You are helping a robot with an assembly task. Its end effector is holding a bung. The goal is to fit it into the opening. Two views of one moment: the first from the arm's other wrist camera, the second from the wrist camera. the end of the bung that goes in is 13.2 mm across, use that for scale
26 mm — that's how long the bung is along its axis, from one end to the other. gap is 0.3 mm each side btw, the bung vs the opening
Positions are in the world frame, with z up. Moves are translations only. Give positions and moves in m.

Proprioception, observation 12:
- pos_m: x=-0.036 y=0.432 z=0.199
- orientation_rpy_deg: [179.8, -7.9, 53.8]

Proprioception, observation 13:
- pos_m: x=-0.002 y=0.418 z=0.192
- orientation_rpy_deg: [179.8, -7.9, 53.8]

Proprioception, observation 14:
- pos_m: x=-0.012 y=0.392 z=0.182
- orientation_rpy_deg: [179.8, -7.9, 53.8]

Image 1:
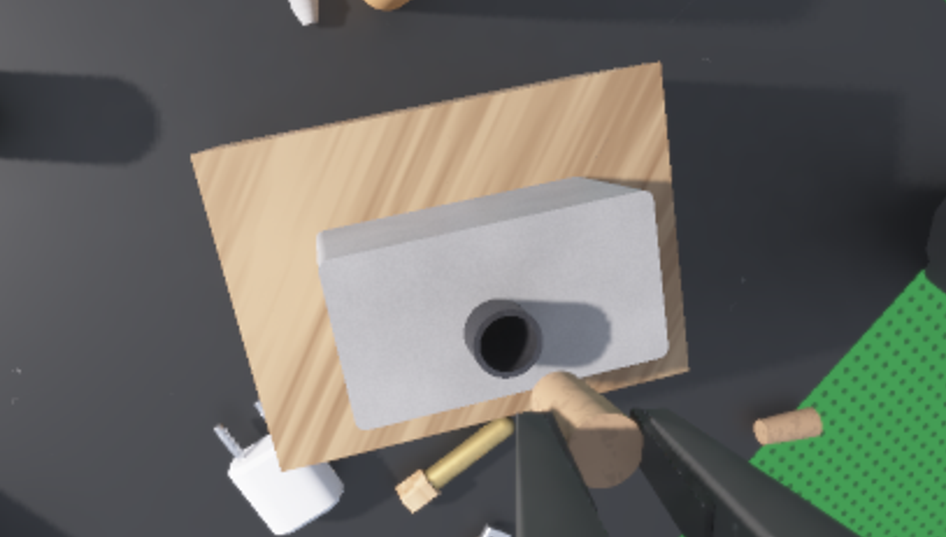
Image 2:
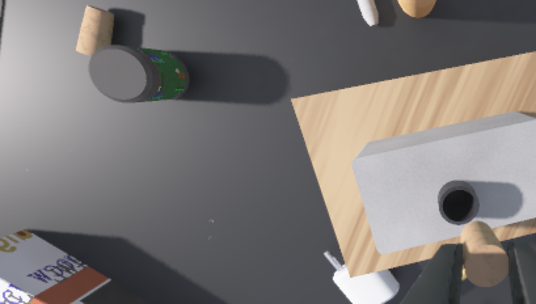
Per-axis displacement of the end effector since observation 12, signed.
x=0.024 y=-0.040 z=-0.017

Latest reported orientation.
[179.8, -7.9, 53.8]

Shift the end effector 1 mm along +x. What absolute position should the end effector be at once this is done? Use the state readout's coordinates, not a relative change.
x=-0.011 y=0.392 z=0.182
